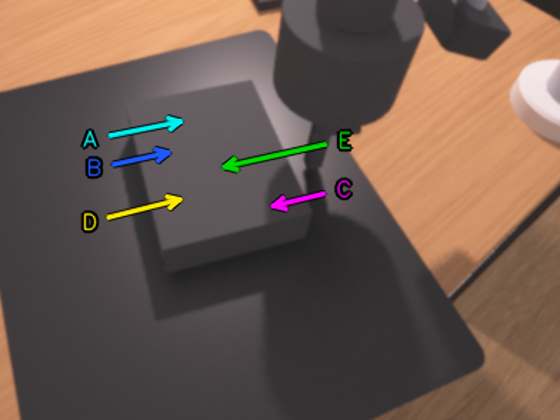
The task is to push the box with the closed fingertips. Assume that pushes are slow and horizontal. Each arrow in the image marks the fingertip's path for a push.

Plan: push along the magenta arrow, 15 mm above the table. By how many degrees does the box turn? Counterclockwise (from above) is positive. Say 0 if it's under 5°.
-12
